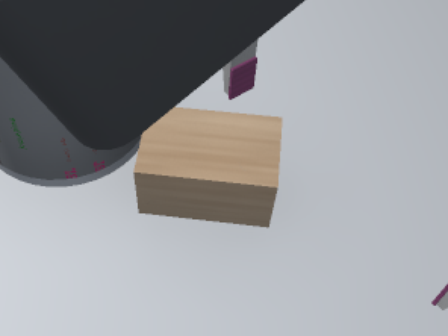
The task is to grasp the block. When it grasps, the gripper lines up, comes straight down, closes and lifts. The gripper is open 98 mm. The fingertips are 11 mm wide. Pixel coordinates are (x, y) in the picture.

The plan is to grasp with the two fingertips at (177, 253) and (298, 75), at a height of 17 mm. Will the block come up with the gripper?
Yes.
